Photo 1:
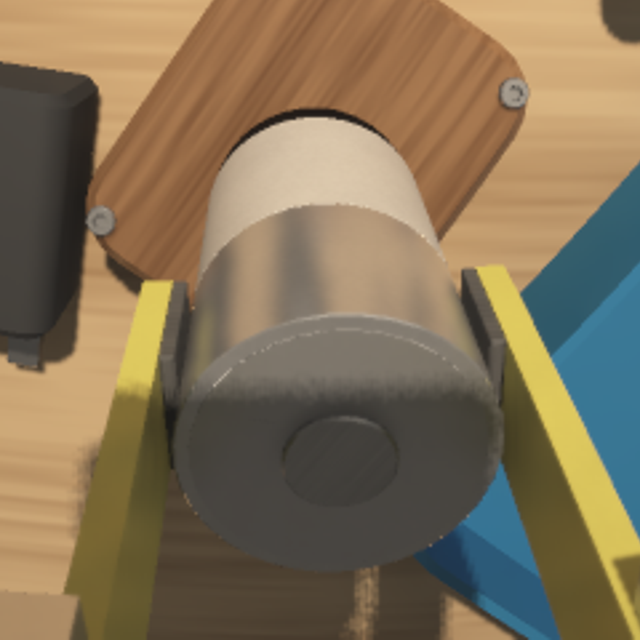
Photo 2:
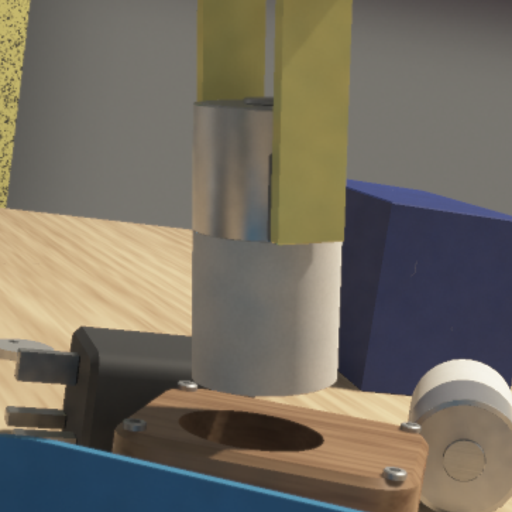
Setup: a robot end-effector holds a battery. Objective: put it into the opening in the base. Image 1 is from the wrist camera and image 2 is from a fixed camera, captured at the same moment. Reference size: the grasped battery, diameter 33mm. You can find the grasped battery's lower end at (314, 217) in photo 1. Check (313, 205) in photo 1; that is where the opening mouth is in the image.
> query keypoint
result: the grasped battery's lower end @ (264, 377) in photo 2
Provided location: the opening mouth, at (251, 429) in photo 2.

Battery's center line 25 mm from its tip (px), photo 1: (322, 292)
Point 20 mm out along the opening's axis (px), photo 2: (264, 344)
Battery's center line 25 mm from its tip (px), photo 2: (266, 268)
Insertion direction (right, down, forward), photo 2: [-0.16, 0.97, 0.15]
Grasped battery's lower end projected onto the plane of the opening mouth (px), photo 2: (256, 429)
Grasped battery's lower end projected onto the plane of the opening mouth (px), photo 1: (311, 198)
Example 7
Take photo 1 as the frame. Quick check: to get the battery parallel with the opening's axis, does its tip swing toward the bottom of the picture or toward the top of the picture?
Down
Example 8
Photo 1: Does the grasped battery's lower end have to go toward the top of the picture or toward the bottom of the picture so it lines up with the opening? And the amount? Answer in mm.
Down, 1.3 mm
